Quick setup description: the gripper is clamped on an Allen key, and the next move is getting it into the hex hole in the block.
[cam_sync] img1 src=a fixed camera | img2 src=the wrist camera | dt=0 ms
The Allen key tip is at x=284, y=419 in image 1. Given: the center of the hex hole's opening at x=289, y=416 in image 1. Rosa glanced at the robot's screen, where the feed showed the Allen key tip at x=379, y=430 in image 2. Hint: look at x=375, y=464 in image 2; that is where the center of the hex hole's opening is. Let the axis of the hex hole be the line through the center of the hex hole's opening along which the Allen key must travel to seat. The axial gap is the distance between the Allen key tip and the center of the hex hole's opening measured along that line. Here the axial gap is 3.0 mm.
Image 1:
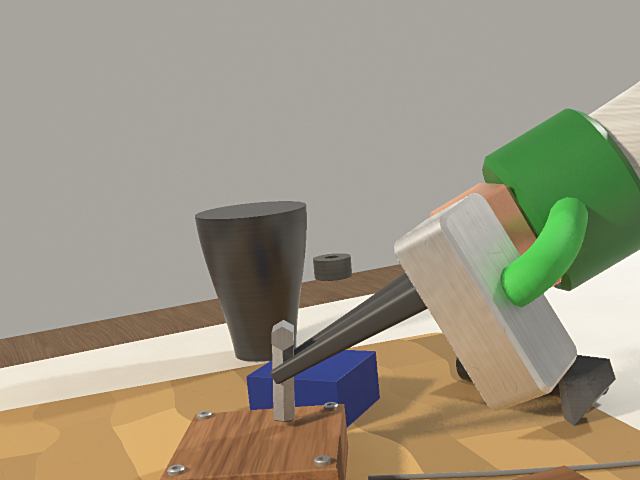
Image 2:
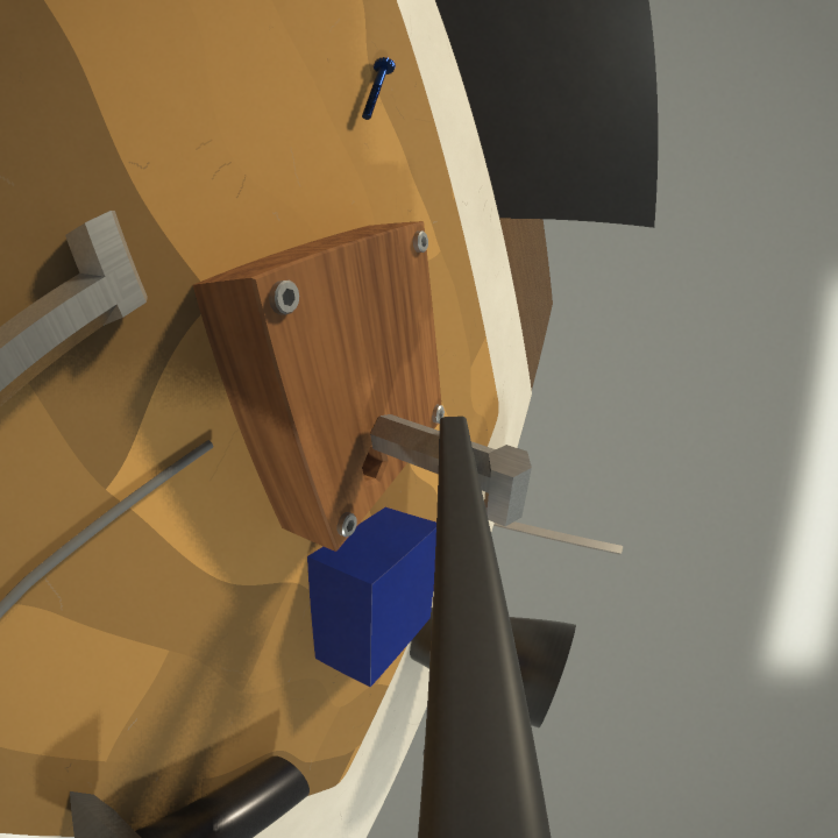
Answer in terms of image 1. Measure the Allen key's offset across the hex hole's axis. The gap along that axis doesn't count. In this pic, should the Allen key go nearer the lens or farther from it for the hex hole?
Farther
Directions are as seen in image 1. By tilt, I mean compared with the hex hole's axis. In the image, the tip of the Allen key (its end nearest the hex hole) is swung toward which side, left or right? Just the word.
left
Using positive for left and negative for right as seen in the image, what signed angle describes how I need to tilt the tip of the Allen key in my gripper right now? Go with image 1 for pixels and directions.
-5°
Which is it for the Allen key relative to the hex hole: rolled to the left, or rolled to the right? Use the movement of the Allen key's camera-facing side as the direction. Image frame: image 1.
Right
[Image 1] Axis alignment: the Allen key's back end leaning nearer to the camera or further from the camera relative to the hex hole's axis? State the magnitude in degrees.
Further, 5°
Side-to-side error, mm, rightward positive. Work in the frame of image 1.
-2 mm
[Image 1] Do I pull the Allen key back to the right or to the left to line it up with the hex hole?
right
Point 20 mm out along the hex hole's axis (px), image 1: x=284, y=371
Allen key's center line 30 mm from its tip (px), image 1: x=283, y=346
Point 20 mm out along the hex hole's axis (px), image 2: x=443, y=481
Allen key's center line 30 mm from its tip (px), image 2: x=490, y=470
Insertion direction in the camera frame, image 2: [-0.89, -0.16, 0.43]
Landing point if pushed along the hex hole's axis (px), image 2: x=369, y=428
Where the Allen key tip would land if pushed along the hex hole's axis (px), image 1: x=285, y=426
